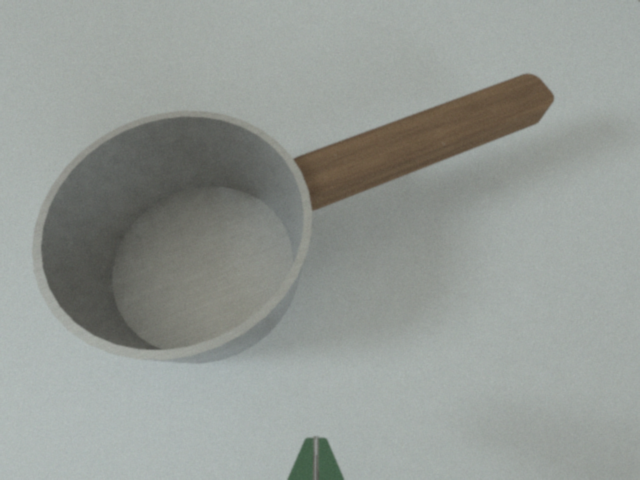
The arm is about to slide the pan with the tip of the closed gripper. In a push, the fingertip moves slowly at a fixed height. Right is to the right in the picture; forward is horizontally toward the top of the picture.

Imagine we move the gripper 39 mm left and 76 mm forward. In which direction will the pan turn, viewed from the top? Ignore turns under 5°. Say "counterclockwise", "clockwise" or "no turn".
no turn

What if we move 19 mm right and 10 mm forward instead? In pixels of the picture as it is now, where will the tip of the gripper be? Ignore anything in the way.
(368, 414)

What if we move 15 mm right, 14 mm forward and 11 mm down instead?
(353, 403)

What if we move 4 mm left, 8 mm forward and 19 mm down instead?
(306, 422)

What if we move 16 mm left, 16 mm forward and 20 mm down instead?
(276, 401)
